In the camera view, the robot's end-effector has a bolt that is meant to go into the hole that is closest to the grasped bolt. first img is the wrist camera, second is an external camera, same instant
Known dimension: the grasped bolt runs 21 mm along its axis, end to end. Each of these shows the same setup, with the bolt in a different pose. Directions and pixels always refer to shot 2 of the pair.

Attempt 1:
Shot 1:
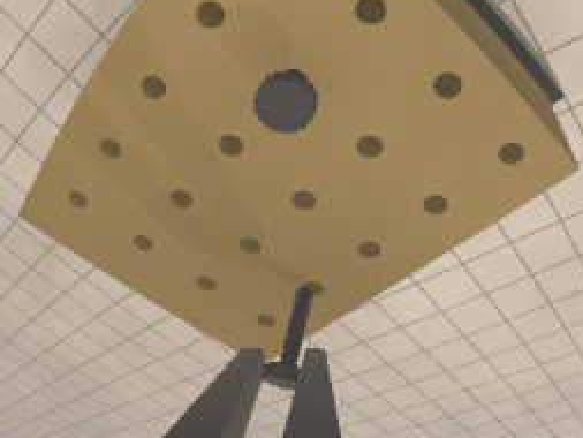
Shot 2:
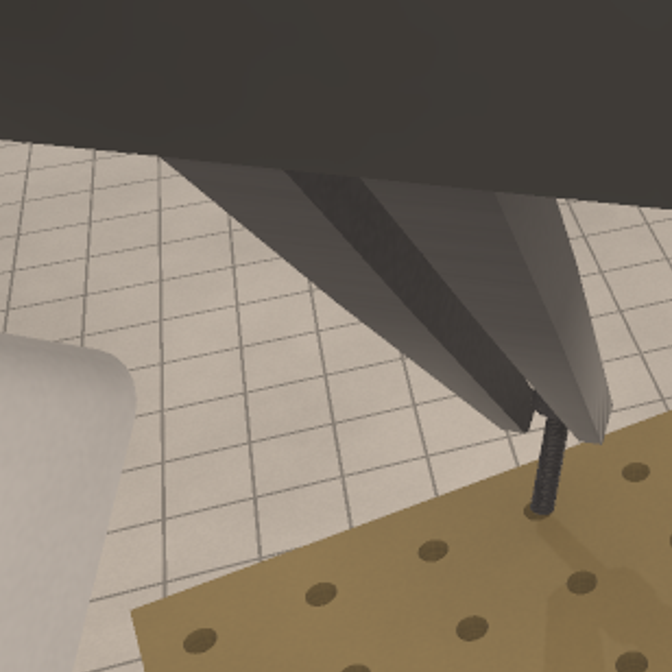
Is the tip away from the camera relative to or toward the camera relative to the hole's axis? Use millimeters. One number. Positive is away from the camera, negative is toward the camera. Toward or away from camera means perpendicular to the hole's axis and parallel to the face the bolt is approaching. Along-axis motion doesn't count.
-1.7
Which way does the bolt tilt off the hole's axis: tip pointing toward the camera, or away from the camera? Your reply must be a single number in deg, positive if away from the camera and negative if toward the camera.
-13
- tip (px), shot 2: (541, 508)
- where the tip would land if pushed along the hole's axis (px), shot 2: (542, 516)

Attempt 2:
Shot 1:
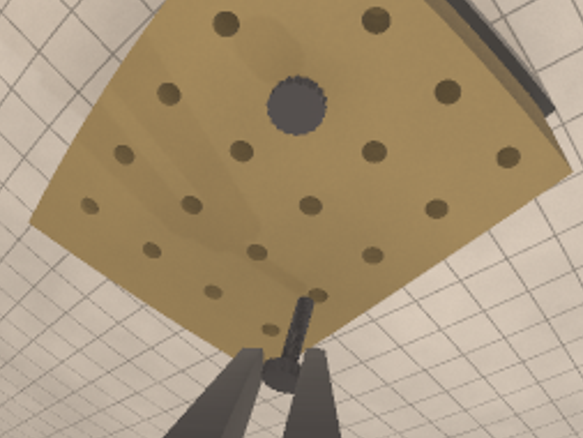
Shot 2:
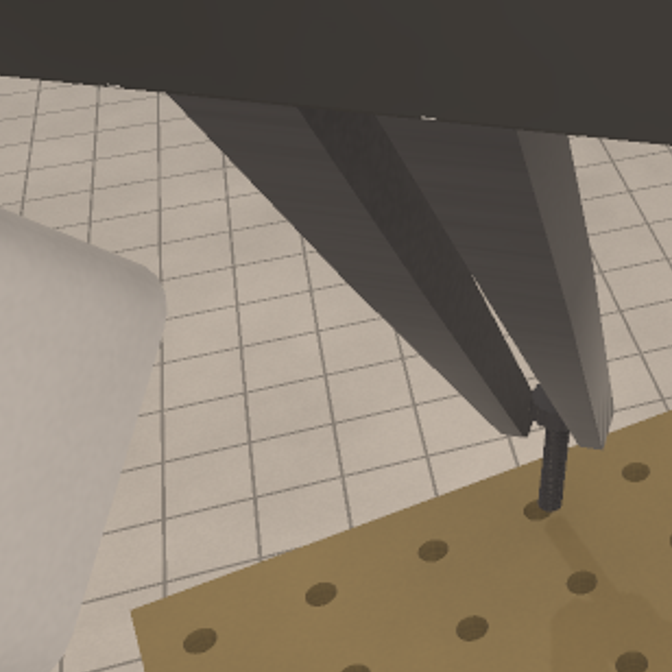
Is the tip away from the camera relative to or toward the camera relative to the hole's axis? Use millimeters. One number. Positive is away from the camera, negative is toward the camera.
-1.3
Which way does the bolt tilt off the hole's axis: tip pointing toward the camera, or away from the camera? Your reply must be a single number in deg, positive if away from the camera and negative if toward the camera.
-3
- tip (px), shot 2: (549, 504)
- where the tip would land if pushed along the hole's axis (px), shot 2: (550, 514)
